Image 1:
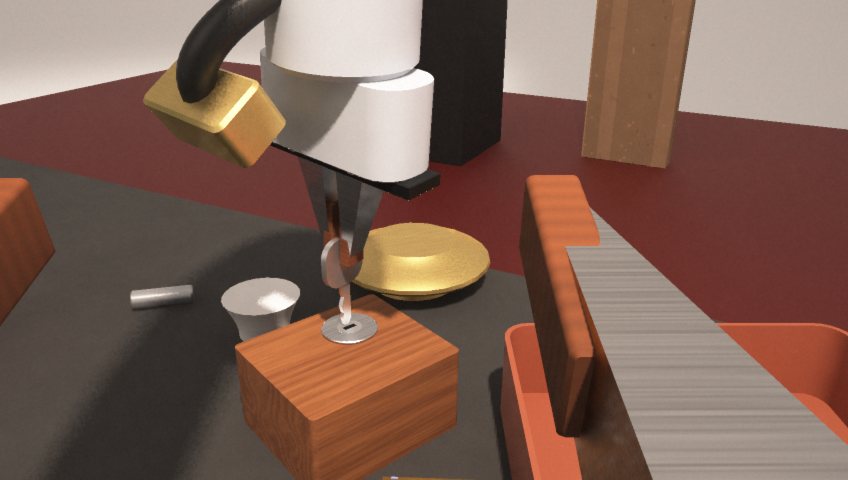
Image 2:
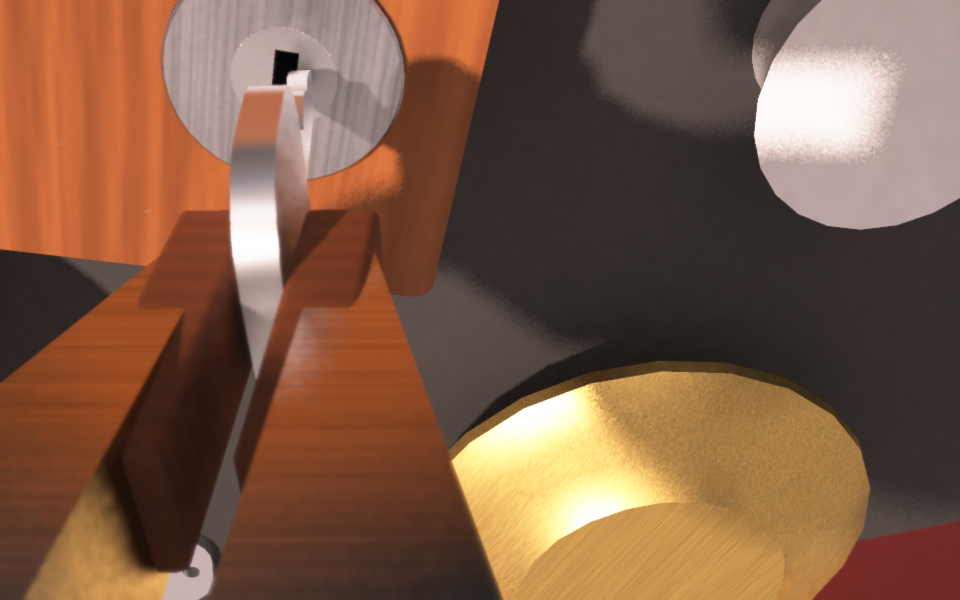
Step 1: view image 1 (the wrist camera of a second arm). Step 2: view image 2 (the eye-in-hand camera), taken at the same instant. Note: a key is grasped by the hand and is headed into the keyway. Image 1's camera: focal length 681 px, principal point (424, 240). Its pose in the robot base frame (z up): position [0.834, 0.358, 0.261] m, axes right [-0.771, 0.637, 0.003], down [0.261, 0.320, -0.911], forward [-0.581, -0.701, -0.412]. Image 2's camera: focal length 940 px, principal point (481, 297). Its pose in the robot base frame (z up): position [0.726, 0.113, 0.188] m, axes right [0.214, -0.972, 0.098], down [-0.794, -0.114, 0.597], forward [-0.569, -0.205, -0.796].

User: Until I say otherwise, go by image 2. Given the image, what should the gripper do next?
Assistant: Turn the key 13° clockwise, as seen from its tail end. Shift the key 1.9 mm left and 1.0 mm farther from the camera. Then slide it straight in.
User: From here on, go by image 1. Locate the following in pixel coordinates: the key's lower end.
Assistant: (345, 323)
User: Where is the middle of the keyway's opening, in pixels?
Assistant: (349, 326)
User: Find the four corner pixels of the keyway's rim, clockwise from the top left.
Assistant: (342, 327), (353, 323), (356, 325), (345, 330)
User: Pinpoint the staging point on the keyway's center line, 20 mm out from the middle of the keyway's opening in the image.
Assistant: (347, 290)
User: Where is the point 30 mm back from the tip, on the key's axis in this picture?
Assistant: (342, 268)
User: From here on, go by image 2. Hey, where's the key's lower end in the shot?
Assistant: (302, 78)
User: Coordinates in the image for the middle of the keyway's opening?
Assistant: (284, 78)
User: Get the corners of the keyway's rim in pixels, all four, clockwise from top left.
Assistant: (275, 49), (299, 53), (293, 106), (270, 102)
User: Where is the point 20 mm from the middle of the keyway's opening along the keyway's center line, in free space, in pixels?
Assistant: (270, 162)
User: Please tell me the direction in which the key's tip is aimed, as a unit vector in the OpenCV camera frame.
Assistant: [-0.10, -0.60, 0.80]
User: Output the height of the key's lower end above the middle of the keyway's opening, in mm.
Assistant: 1.2 mm
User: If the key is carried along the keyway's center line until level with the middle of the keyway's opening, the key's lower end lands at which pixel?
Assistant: (302, 73)
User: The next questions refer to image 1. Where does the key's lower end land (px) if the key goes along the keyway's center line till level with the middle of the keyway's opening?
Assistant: (345, 325)
